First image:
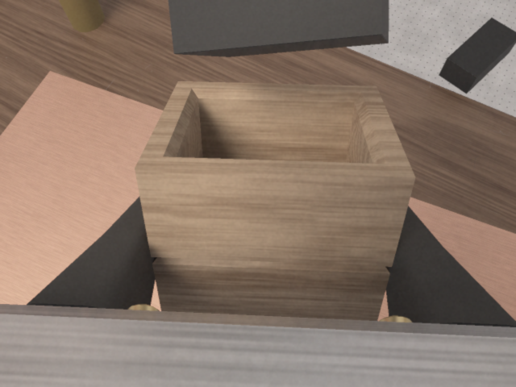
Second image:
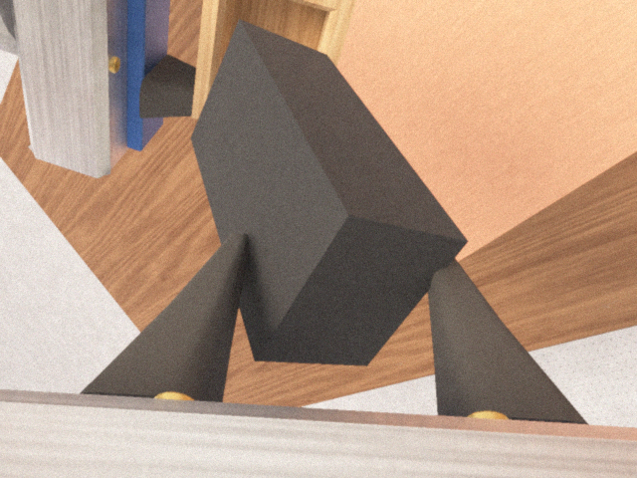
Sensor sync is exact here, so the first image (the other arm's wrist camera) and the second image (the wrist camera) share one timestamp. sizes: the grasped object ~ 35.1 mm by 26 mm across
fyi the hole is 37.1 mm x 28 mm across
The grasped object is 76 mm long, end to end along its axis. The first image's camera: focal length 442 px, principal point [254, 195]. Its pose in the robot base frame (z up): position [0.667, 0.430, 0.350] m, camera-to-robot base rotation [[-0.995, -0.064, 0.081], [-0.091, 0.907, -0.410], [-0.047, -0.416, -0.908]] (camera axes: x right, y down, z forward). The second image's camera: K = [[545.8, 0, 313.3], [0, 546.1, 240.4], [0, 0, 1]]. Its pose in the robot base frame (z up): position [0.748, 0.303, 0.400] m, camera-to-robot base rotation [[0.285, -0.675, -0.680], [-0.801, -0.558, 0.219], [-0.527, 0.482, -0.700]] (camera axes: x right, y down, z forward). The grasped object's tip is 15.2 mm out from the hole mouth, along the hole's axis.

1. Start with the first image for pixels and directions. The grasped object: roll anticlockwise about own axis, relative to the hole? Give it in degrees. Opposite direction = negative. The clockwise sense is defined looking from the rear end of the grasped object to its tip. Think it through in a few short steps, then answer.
Across its tip, its midline runs from [204, 55] to [385, 39]
Matched to the hole, that would run from [198, 55] to [383, 41]
So it's rolled about 15° clockwise
Answer: -15
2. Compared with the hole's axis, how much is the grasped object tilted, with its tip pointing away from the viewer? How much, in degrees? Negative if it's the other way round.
-21
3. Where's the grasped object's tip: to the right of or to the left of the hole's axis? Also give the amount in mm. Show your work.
Tip at [289, 48], hole at [275, 120]
Gap along the axis ≈ 15.2 mm
Pushed straight in, it lands at [285, 121]
Its miss has a component of 10.6 px to the right
Scale that way ≈ 4.77 px/mm
Offset = 10.6 / 4.77 = 2.2 mm
Answer: right, 2.2 mm
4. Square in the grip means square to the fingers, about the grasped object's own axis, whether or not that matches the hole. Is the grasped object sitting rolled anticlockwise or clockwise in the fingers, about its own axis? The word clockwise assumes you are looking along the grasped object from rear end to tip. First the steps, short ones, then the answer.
Across its tip, its midline runs from [204, 55] to [385, 39]
Square in the fingers, that would run from [196, 53] to [376, 43]
So it's rolled about 28° clockwise
Answer: clockwise
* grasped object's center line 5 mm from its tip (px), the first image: [288, 20]
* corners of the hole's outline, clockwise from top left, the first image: [197, 91], [355, 95], [375, 158], [174, 152]
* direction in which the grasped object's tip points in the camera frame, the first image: [0.07, 0.96, 0.26]
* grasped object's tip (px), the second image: [257, 96]
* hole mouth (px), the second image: [266, 63]
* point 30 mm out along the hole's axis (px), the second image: [250, 118]
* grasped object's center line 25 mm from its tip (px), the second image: [282, 146]
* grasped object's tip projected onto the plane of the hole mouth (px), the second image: [265, 70]
